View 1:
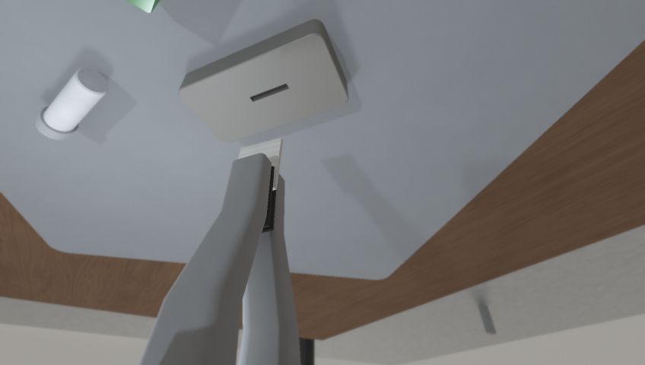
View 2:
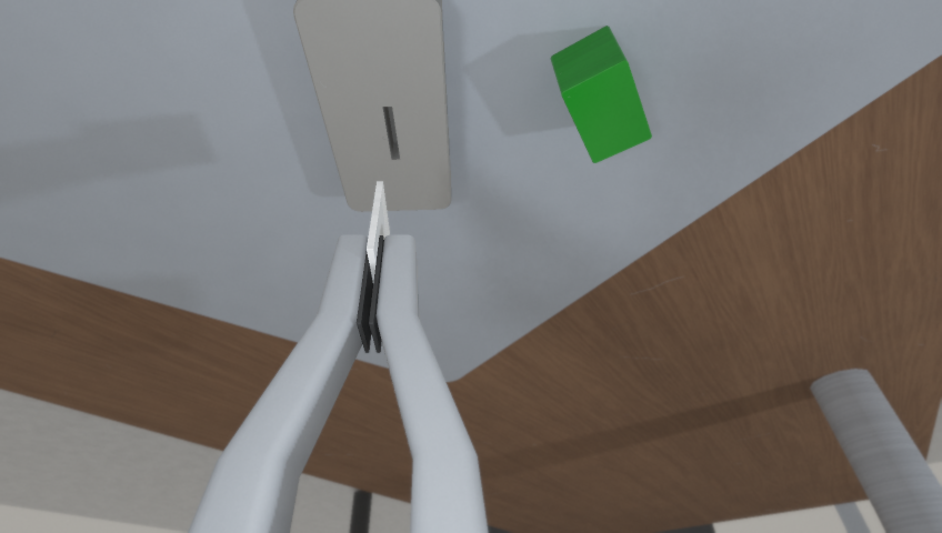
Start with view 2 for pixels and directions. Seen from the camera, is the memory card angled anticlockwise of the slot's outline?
No
